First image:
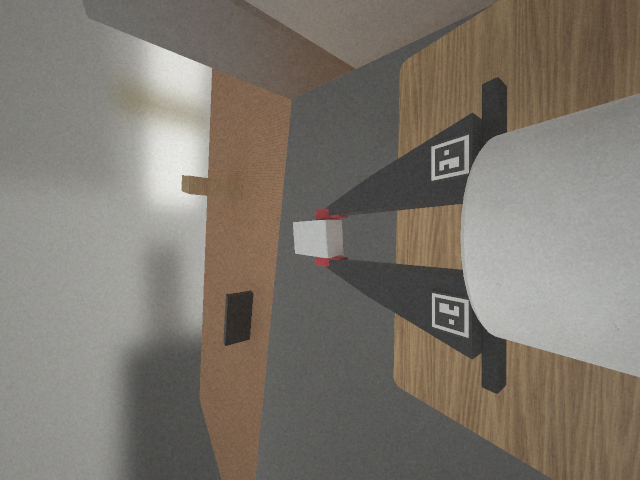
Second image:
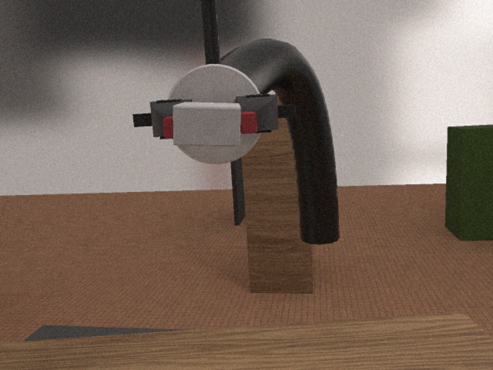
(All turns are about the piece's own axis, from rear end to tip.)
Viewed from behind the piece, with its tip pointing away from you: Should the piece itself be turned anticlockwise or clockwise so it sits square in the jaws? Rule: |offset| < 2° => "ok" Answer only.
clockwise
